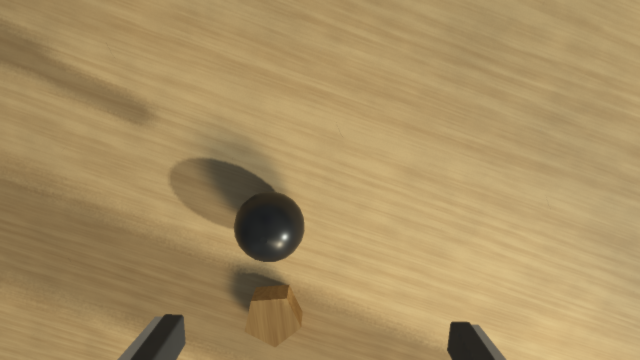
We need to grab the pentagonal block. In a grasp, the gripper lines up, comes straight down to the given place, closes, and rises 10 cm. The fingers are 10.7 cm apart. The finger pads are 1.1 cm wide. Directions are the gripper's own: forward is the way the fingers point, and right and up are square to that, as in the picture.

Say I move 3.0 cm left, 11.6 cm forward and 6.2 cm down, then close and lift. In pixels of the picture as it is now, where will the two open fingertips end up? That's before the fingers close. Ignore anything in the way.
(213, 299) and (347, 302)

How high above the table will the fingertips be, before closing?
1.0 cm

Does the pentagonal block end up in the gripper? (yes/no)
yes
